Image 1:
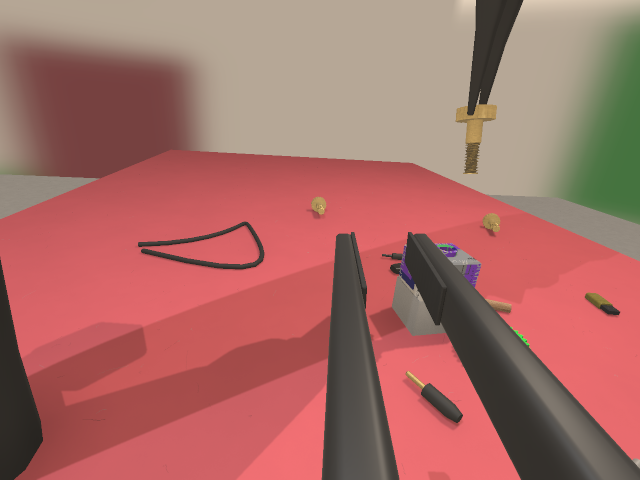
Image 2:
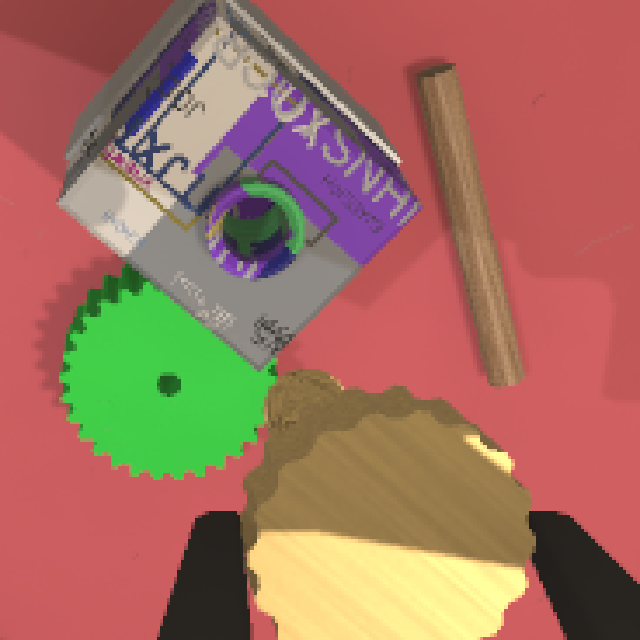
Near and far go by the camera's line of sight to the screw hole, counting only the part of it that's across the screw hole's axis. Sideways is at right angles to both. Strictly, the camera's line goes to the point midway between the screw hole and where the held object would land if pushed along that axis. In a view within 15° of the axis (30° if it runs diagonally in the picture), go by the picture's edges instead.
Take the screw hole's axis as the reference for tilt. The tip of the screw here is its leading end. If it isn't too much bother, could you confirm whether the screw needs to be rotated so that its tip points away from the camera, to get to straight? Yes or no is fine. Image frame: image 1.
Yes

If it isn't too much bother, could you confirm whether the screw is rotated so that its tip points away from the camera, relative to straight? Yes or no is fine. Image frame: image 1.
No

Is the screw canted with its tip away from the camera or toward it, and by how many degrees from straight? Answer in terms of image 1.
Tip toward the camera, 6°

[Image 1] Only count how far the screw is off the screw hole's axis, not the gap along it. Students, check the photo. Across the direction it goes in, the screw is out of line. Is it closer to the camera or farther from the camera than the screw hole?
Farther

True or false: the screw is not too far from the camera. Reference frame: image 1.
False

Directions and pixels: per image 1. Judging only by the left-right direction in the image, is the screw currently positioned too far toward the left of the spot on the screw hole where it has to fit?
No

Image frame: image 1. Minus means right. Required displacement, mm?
4 mm

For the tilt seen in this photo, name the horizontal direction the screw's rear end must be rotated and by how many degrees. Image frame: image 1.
Right, 8°
